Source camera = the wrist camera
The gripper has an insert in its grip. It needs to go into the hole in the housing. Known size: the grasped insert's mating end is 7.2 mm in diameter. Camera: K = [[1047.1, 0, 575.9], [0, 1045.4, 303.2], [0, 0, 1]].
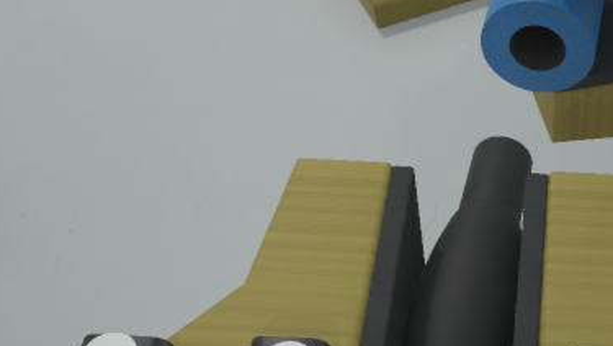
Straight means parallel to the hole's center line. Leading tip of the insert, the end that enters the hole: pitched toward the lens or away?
Away
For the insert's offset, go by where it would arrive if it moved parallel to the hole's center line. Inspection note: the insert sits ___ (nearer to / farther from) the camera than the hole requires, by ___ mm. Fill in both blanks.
Farther from, 0.6 mm
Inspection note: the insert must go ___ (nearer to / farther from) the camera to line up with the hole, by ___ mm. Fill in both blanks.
Nearer to, 0.6 mm
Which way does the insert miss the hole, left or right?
left
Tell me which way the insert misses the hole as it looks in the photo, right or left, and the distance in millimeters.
Left, 1.2 millimeters
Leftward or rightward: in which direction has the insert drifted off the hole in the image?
Leftward
